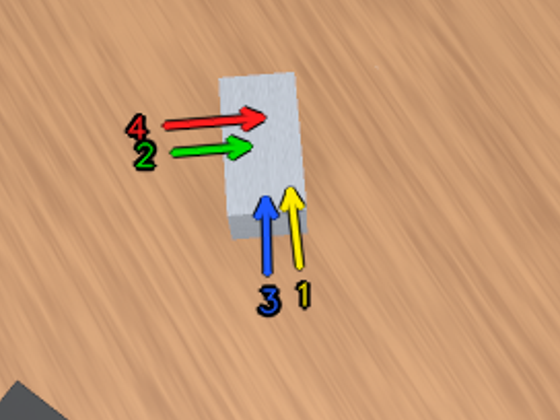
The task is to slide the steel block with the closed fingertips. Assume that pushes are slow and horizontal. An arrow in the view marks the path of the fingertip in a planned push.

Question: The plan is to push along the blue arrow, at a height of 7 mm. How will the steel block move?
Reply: It slides along with almost no turn.
